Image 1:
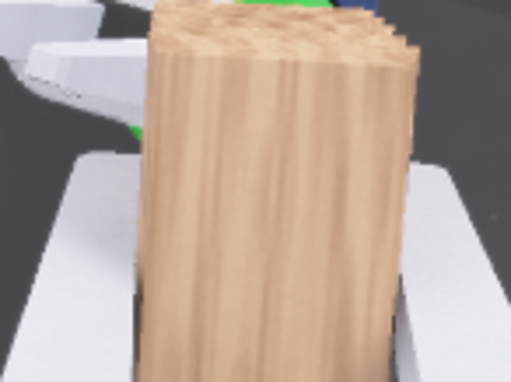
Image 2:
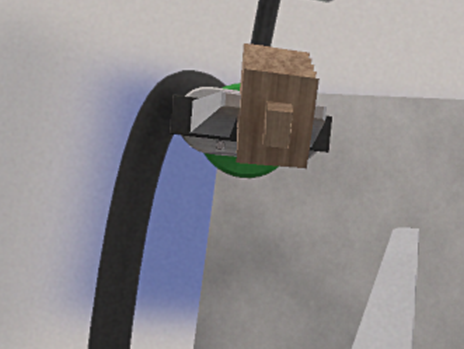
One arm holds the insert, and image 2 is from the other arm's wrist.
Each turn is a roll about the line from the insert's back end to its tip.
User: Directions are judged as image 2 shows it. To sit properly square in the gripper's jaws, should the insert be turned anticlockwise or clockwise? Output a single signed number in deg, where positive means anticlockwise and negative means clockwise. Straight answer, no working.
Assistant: -2
